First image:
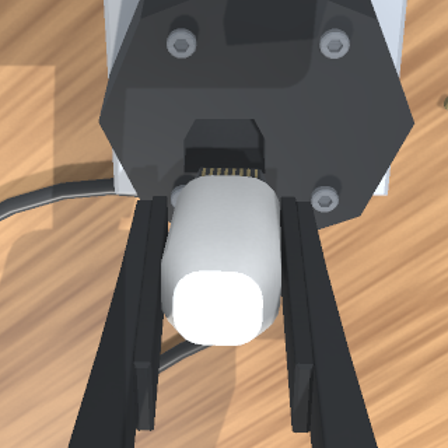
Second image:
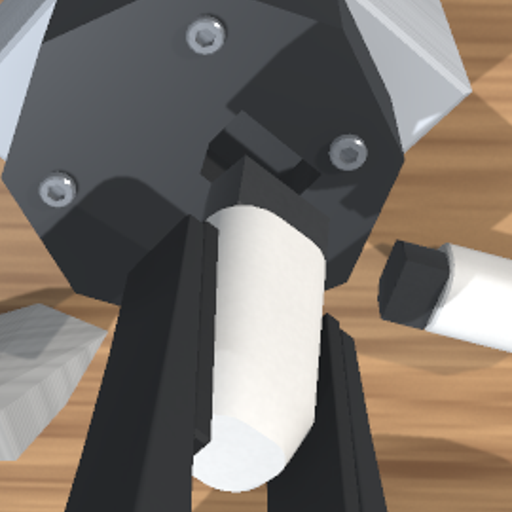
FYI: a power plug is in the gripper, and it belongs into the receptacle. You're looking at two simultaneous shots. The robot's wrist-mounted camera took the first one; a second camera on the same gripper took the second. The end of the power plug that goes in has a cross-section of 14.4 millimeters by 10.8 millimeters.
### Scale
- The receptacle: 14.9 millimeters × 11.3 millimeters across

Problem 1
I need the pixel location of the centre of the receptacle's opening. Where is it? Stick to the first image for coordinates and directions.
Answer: (224, 146)
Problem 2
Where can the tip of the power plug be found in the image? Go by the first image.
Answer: (230, 197)
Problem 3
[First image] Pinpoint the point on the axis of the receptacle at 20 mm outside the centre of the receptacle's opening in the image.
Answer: (224, 208)
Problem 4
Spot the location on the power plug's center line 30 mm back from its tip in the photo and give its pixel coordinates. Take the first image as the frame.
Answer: (221, 277)
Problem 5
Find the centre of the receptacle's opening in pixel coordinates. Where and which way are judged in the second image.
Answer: (254, 169)
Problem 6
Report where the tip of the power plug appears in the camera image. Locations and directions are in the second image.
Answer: (259, 207)
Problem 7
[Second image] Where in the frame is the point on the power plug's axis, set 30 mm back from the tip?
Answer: (234, 387)
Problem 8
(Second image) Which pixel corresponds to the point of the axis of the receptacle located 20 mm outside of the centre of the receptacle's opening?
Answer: (255, 247)
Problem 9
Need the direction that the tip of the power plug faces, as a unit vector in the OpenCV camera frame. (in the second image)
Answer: [0.12, -0.63, 0.77]
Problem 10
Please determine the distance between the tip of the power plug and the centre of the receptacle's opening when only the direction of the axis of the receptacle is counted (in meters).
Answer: 0.0138 m
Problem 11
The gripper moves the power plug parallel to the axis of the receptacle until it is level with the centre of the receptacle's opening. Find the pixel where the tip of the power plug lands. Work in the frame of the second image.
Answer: (258, 156)
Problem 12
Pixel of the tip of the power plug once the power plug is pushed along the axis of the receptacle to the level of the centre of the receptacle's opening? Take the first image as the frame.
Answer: (230, 155)
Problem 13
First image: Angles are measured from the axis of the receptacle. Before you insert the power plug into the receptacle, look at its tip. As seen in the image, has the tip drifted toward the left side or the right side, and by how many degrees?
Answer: The right side, 3 degrees
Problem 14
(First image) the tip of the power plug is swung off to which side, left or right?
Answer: right
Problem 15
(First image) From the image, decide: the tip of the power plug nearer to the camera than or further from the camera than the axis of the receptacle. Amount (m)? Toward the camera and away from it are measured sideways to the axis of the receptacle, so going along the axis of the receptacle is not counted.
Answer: Further, 0.0019 m
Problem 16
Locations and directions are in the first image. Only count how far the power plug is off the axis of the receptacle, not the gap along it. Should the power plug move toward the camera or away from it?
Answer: toward
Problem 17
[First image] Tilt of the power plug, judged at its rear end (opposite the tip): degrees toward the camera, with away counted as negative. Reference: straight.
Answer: 12°
